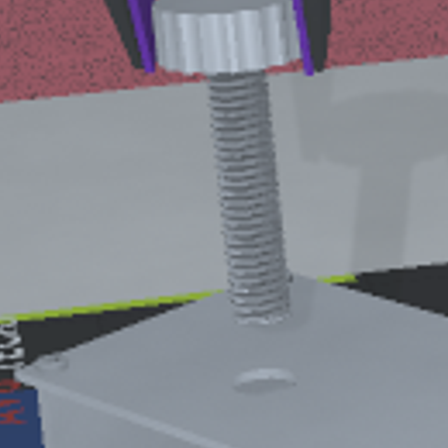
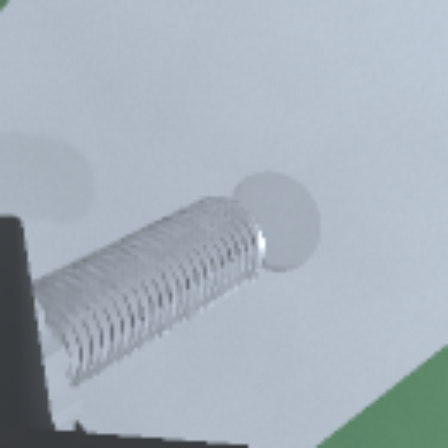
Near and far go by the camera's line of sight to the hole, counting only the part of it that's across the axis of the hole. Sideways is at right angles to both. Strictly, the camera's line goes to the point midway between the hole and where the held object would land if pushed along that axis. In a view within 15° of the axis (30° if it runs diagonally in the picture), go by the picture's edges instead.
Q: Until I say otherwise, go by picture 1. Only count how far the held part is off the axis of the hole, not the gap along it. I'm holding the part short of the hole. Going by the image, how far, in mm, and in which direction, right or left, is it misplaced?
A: 1 mm, right
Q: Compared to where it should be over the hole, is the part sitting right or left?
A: right
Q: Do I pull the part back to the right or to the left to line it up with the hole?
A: left
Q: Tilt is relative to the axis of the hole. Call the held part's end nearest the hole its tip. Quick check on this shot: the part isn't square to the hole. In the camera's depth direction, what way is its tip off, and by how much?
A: Toward the camera, 2.4°
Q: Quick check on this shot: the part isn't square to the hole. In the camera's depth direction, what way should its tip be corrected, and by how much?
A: Away from the camera, 2.4°
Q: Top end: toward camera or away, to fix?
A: toward
